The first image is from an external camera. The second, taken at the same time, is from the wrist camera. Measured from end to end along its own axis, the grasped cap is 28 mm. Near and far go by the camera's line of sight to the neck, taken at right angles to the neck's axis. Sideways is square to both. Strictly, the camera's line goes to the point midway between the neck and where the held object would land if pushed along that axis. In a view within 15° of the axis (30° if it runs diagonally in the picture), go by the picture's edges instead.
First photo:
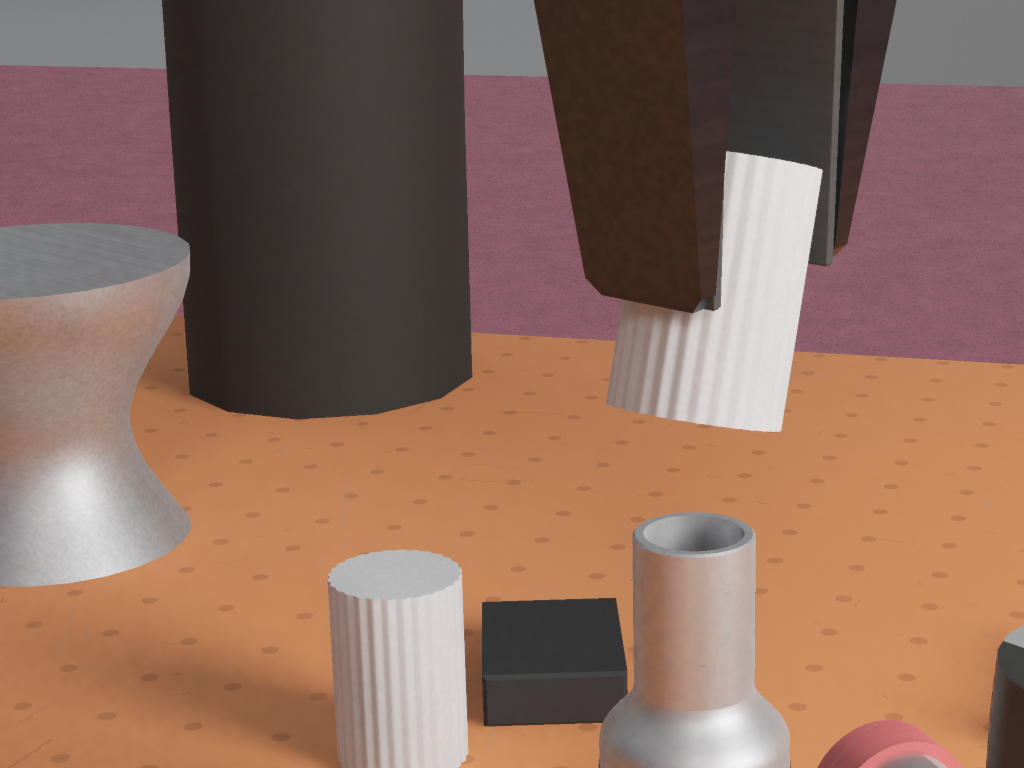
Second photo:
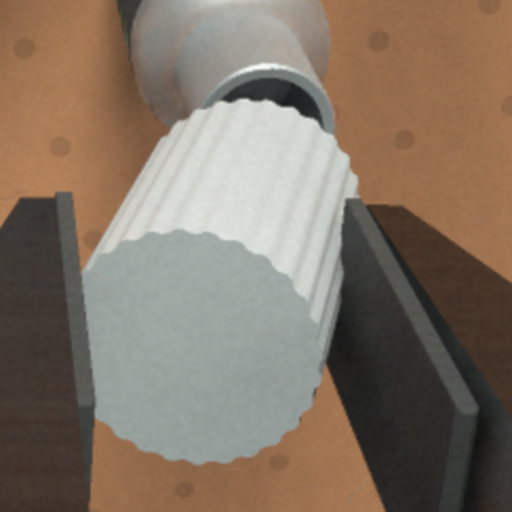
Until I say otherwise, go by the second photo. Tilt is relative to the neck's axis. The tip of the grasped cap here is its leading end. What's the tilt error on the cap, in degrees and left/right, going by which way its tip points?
15° right
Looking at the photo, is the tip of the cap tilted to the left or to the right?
To the right.
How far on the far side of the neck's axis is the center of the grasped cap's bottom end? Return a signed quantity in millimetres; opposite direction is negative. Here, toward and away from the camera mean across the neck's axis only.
0.6
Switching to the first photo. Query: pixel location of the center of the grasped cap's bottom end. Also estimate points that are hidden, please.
(693, 416)
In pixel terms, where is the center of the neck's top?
(693, 532)
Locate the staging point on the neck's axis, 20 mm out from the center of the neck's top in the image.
(693, 355)
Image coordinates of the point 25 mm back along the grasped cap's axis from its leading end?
(729, 187)
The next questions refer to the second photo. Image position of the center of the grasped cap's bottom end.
(249, 203)
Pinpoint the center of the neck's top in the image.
(264, 133)
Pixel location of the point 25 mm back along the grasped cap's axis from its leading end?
(197, 330)
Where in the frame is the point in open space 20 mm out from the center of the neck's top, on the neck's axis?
(300, 219)
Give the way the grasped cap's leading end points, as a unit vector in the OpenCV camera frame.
[0.30, -0.43, 0.85]
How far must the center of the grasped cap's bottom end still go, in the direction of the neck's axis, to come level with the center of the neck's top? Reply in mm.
12.1 mm
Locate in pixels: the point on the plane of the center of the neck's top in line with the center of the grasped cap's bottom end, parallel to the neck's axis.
(231, 152)
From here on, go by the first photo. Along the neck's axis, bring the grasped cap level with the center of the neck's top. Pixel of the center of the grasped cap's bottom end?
(693, 521)
